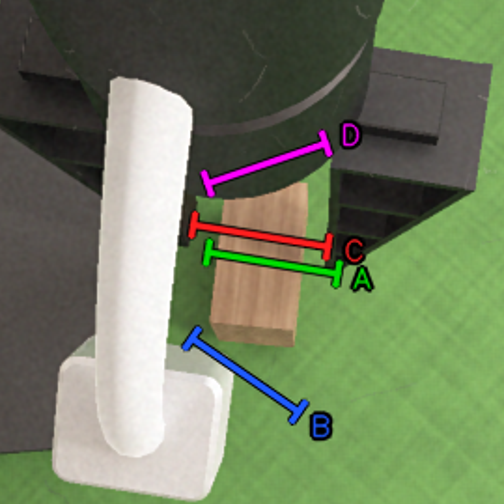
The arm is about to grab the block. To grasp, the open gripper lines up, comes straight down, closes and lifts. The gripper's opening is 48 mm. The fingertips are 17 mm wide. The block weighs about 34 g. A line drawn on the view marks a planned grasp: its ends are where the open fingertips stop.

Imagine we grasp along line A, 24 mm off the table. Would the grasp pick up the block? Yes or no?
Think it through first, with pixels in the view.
Open fingertips: (207, 252) and (337, 273)
Way in: clear.
The fingers overlap it by 11 mm from their tips.
Width at the pads: 28 mm
Once gripped, the pads press on it head-on.
Weight: about 34 g
Center of mass: (261, 264), 1 mm horizontally from the middle of where it's gripped
The pads can hold that.
Answer: Yes
